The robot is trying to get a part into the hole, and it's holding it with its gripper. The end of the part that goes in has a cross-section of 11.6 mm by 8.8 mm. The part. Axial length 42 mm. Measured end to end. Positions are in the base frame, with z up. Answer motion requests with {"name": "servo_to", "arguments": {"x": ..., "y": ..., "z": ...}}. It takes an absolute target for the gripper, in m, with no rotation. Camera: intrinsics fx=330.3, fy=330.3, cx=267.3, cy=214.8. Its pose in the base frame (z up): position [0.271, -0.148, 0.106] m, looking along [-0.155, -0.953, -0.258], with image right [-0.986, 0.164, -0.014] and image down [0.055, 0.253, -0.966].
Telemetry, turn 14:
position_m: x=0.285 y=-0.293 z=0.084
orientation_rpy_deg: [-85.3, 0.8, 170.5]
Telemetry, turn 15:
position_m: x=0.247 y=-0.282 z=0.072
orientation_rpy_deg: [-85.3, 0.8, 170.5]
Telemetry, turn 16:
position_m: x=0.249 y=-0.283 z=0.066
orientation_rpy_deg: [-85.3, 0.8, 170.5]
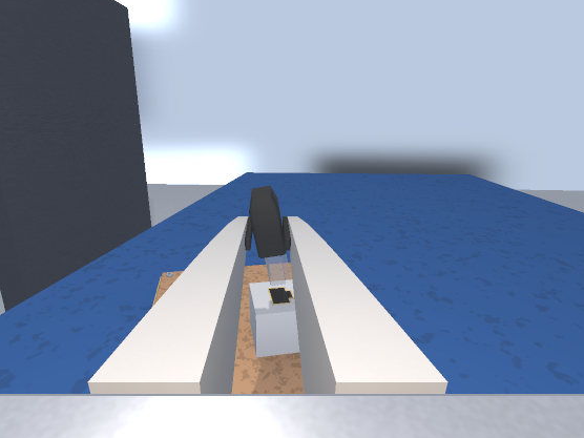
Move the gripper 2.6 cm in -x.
{"name": "servo_to", "arguments": {"x": 0.223, "y": -0.283, "z": 0.066}}
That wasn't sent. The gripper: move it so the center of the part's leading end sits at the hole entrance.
{"name": "servo_to", "arguments": {"x": 0.248, "y": -0.284, "z": 0.056}}
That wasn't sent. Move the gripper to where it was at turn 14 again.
{"name": "servo_to", "arguments": {"x": 0.285, "y": -0.293, "z": 0.084}}
